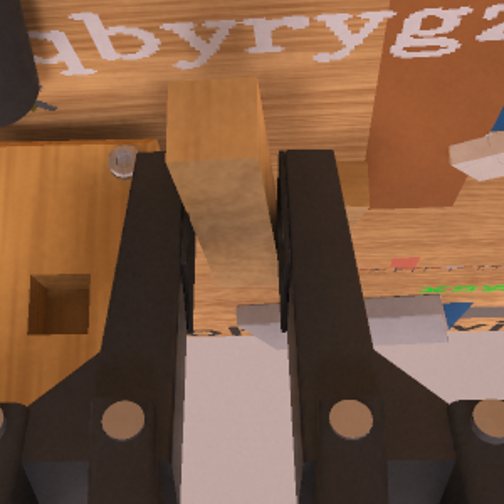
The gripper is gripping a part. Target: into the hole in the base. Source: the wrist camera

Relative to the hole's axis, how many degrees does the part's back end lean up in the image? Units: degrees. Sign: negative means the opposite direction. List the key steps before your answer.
Tip at [250, 256]
30 mm back along its center line: [229, 181]
If it were straight, that would be at [246, 202]
The difference has a component of 21.5 px up in the image
At about 6.94 px/mm, that's 21.5 / 6.94 = 3.1 mm
Its back end leans asin(3.1 / 30) = 6° that way, so its tip points down in the image
=> +6
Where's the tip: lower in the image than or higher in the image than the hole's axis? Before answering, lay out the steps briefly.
Tip at [250, 256], hole at [59, 304]
Gap along the axis ≈ 10.1 mm
Pushed straight in, it lands at [251, 269]
Its miss has a component of 32.3 px up in the image
Scale that way ≈ 5.44 px/mm
Offset = 32.3 / 5.44 = 5.9 mm
=> higher
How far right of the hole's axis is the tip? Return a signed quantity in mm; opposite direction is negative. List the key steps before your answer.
Tip at [250, 256], hole at [59, 304]
Gap along the axis ≈ 10.1 mm
Pushed straight in, it lands at [251, 269]
Its miss has a component of 191.4 px right
Scale that way ≈ 5.52 px/mm
Offset = 191.4 / 5.52 = 34.7 mm
=> +34.7
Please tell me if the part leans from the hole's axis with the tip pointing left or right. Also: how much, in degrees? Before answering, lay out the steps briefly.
Tip at [250, 256]
30 mm back along its center line: [229, 181]
If it were straight, that would be at [246, 202]
The difference has a component of 17.0 px left
At about 7.31 px/mm, that's 17.0 / 7.31 = 2.3 mm
Its back end leans asin(2.3 / 30) = 4° that way, so its tip points right
=> 4° right
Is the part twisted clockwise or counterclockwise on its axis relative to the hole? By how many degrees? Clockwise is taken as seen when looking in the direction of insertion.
0°
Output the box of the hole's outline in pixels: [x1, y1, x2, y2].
[27, 273, 90, 335]
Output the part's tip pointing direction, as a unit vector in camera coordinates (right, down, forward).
[0.13, 0.38, 0.92]
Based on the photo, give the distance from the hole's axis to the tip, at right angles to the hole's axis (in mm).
35.2
